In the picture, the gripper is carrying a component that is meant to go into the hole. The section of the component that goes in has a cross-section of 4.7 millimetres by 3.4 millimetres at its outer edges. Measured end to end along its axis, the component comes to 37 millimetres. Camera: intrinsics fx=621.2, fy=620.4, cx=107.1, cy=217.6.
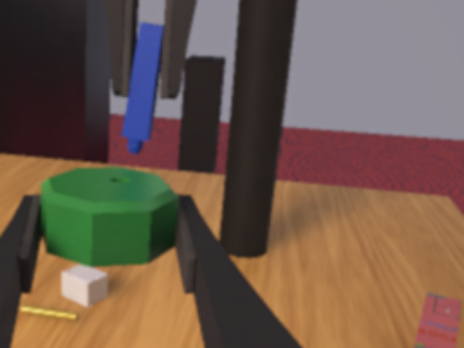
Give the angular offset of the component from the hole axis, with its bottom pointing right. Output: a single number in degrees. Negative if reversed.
-6
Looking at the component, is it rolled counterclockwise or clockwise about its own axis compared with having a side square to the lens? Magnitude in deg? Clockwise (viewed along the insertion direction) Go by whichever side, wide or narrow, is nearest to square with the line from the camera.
Hard to tell from this view: somewhere between 35° clockwise and 18° counterclockwise. A closer look or another angle would help.
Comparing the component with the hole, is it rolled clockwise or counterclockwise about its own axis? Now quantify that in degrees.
Can't tell exactly from this view: probably between 39° clockwise and 15° counterclockwise. I'd look again from closer, or from another side.
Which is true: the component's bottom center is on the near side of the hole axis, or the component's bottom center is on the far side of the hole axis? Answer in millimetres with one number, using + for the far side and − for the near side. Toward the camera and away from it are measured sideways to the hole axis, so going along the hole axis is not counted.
+23
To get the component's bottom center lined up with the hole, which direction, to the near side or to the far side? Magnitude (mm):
23 mm to the near side
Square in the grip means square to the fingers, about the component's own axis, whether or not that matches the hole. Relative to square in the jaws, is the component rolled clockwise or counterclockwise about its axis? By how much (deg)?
Hard to tell from this view: probably between 46° clockwise and 7° counterclockwise. A closer look or another angle would help.
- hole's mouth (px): (120, 180)
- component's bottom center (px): (134, 152)
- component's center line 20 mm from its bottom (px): (144, 86)
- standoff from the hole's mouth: 2 mm
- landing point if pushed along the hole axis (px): (133, 158)
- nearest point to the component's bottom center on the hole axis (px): (120, 174)
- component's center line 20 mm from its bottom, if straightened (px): (137, 85)
